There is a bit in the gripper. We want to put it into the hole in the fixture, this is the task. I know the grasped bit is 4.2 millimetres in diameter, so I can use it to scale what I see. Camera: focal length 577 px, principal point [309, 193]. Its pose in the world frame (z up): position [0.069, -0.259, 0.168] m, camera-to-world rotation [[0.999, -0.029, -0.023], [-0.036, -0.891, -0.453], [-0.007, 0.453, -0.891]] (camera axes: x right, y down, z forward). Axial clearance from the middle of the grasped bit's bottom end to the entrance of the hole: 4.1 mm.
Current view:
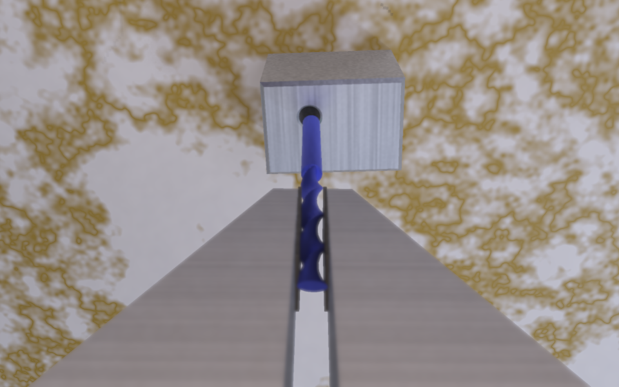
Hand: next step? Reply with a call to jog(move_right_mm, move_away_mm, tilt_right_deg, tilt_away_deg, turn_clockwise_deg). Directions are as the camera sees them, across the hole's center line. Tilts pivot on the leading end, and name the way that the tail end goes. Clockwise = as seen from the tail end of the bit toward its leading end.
jog(-0.5, 0.0, 0, 1, 0)

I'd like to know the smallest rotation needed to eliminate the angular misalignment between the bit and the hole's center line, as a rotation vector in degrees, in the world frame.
[1, 0, 0]

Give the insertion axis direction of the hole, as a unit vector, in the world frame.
[0.00, 0.00, -1.00]
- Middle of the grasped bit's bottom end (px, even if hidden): [311, 123]
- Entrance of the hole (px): [309, 117]
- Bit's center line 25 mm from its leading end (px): [311, 163]
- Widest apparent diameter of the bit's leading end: 14 px
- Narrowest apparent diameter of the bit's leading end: 13 px
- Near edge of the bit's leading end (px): [311, 116]
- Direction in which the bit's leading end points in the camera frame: [0.00, -0.44, 0.90]
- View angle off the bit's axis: 19 degrees
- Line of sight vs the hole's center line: 19 degrees
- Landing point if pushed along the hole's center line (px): [311, 117]
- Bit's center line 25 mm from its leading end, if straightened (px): [310, 164]
